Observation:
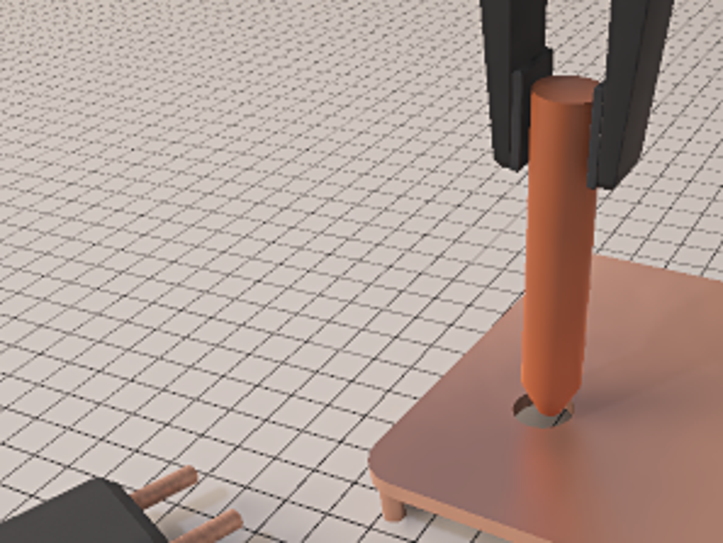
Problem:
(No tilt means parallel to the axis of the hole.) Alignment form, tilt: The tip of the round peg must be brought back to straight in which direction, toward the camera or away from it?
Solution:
The tip must be brought back 2° toward the camera.
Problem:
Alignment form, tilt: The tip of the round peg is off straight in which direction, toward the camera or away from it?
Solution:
The tip is off straight by 2° away from the camera.
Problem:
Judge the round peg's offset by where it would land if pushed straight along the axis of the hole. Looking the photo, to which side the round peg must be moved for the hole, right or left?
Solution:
Left
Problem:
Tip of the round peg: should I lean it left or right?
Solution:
Right.
